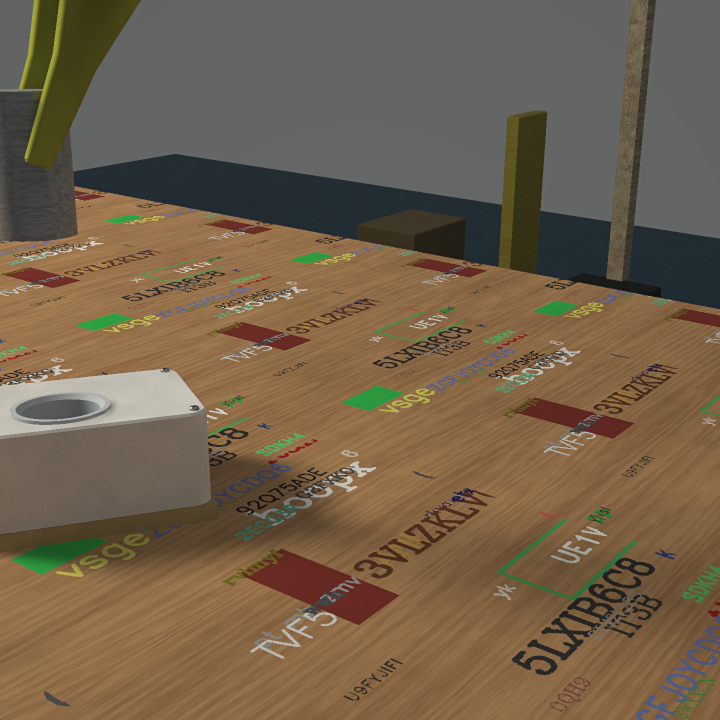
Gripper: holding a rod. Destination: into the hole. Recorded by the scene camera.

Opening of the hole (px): (60, 406)
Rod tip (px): (36, 235)
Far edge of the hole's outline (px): (59, 395)
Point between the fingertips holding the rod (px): (25, 162)
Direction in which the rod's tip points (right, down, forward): [0.01, 0.97, 0.26]
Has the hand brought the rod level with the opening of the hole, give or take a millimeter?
No
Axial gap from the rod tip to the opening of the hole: 70.9 mm
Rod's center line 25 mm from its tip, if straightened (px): (31, 170)
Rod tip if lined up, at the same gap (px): (45, 233)
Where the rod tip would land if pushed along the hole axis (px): (51, 409)
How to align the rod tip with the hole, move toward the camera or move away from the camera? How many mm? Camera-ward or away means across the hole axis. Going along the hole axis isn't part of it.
3.6 mm away
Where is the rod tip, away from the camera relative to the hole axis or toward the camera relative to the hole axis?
Toward
